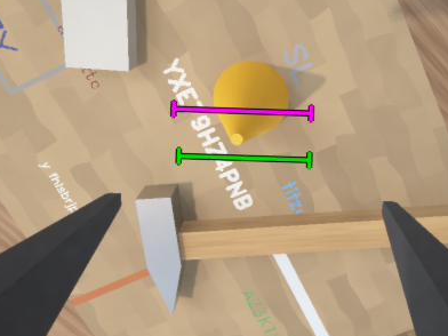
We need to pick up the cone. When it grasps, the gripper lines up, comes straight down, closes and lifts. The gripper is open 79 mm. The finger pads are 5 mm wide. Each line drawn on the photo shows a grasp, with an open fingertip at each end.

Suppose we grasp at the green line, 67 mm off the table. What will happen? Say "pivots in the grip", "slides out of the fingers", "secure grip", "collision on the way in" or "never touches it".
never touches it
